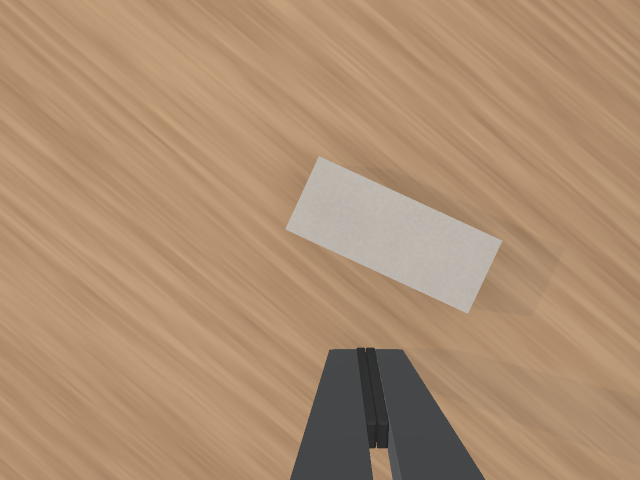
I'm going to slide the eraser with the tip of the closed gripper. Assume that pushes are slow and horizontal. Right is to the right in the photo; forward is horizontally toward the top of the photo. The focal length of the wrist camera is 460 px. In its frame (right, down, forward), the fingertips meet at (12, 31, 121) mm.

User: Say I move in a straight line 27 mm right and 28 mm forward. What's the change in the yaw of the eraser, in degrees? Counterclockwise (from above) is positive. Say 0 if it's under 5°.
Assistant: 34
